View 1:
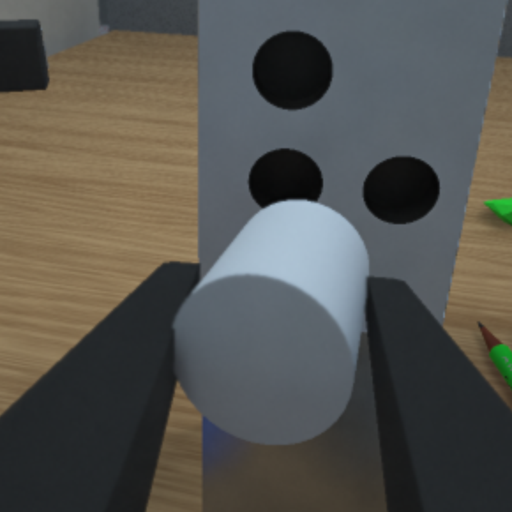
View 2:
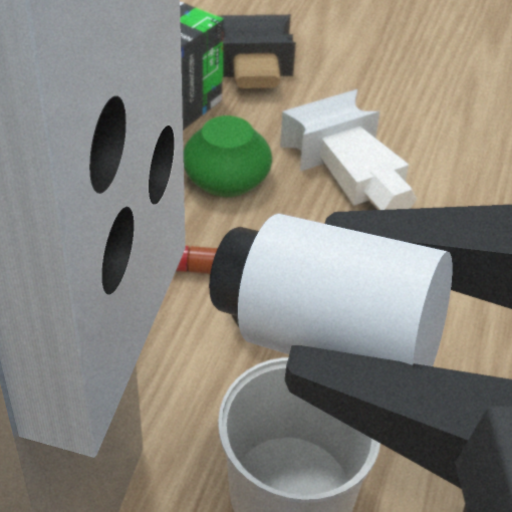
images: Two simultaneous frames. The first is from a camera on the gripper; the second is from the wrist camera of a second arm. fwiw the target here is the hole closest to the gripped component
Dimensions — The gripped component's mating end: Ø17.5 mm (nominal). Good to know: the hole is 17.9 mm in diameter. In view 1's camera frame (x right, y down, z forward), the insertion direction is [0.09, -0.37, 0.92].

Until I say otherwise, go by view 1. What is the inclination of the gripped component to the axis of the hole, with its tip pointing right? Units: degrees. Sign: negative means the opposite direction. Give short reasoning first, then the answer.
Tip at (308, 247)
30 mm back along its center line: (276, 320)
If it were straight, that would be at (309, 349)
The difference has a component of 33.9 px left
At about 6.43 px/mm, that's 33.9 / 6.43 = 5.3 mm
Its back end leans asin(5.3 / 30) = 10° that way, so its tip points right
Answer: 10

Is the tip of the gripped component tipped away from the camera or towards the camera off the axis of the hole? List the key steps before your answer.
If it were straight, the gripped component would be seen about 32° from end-on
It's seen about 24° from end-on
Its back end leans 32 - 24 = 8° towards the camera, so its tip points away from the camera
Answer: Away

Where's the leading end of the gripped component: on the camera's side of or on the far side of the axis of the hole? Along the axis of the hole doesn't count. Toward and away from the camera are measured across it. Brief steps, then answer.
View 1: tip at (308, 247), hole at (285, 183)
View 2: tip at (228, 268), hole at (118, 250)
Let g be the gap along the axis, d the offset away from view 1's camera, and s the offset to the right in view 1
s ≈ 5.4 mm
In view 1 it looks 12.9 mm out along the axis: 0.42 g + 0.9 d - 0.04 s = 12.9
In view 2 it looks 22.3 mm out along the axis: 0.96 g + 0.22 d + 0.18 s = 22.3
Solving: g = 21.1 mm, d = 4.7 mm
Answer: Far side
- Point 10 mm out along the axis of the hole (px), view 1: (284, 202)
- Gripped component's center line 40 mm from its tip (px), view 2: (426, 320)
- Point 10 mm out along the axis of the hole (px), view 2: (166, 260)
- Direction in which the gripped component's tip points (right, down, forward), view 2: [-0.87, -0.18, 0.46]
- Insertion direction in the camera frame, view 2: [-0.95, -0.18, 0.24]
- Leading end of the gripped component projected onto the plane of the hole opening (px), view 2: (129, 246)
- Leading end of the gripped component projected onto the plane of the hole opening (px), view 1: (307, 201)

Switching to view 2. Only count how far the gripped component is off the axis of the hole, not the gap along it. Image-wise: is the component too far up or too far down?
Too far up

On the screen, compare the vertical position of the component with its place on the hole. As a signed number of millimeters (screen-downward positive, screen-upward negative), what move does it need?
+1.2 mm

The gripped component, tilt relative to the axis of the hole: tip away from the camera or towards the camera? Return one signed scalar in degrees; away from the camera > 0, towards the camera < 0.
13

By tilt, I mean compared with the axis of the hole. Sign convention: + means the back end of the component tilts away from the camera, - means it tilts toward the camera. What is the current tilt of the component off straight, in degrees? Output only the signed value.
-13
